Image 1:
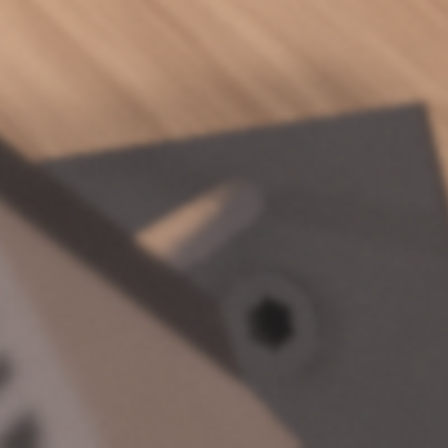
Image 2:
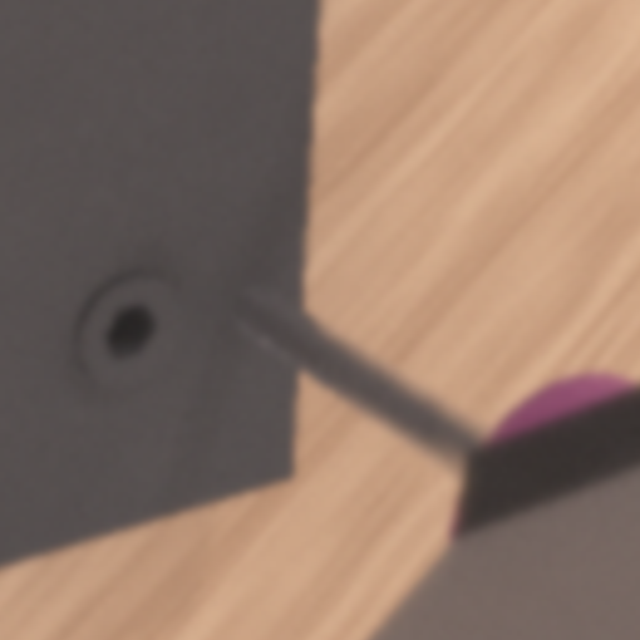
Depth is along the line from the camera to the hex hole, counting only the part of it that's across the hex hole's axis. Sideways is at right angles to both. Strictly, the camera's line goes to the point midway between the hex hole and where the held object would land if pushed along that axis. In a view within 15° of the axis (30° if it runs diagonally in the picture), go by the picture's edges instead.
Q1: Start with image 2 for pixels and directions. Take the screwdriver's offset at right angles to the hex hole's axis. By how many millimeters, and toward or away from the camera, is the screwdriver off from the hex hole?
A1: 6.6 mm away from the camera.
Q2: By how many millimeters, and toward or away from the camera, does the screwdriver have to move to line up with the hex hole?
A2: 6.6 mm toward the camera.
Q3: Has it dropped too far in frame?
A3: No
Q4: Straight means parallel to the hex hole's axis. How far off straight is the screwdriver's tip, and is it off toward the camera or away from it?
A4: 9°, away from the camera
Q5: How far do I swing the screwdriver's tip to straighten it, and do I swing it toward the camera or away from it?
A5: 9°, toward the camera
